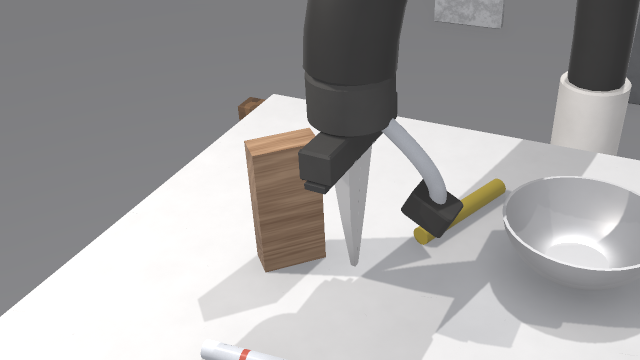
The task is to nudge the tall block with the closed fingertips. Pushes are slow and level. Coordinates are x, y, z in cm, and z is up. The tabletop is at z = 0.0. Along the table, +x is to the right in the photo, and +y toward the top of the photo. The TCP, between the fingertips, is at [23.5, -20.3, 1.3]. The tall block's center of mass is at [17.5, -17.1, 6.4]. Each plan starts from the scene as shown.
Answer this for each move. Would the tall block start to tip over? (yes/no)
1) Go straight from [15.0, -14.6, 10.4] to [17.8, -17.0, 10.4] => yes
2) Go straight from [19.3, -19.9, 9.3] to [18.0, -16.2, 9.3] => yes
